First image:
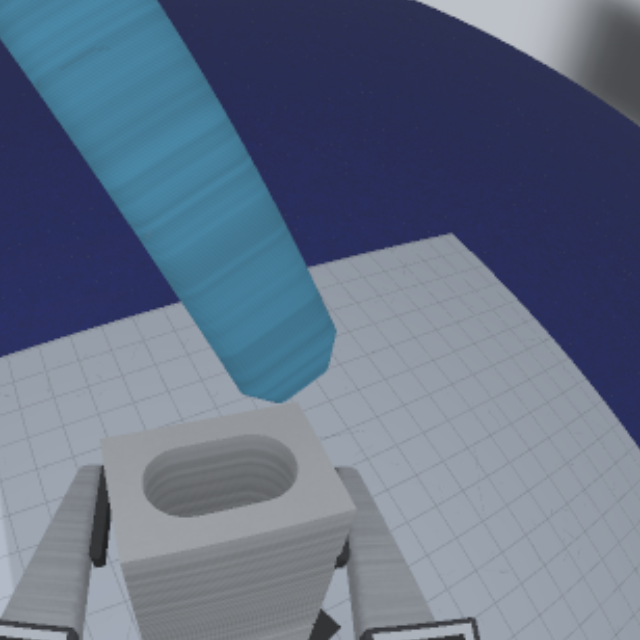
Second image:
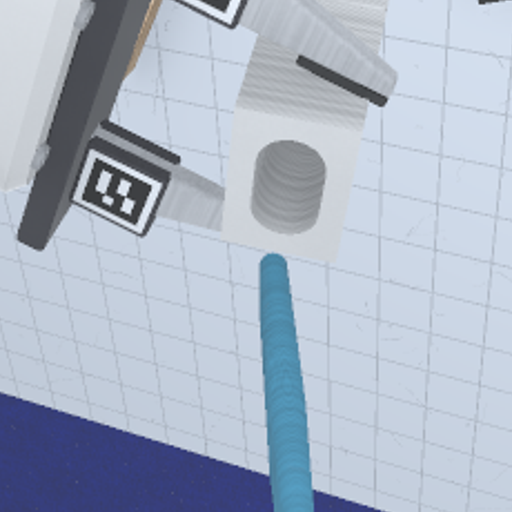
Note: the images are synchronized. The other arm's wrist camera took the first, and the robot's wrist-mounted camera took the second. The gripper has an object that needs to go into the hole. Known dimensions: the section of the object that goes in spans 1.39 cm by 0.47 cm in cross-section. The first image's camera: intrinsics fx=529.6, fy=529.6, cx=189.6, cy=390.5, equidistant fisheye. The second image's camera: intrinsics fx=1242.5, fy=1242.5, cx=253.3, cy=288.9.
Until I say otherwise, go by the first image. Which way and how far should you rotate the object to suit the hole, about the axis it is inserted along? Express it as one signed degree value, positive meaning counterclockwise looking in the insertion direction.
-8°
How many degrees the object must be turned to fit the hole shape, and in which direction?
8° clockwise
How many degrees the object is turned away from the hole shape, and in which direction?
8° counterclockwise
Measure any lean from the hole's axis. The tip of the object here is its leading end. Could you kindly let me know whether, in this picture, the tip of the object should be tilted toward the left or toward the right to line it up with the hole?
The tip should be tilted toward the left.
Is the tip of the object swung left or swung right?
It's swung right.
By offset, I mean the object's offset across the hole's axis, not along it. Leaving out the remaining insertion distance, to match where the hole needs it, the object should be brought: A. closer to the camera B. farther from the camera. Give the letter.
A
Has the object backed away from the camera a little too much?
Yes
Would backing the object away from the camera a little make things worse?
Yes
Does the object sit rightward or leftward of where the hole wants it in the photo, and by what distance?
Rightward, 9.4 mm
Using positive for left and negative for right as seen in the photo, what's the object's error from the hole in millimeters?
-9.4 mm
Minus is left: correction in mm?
-9.4 mm
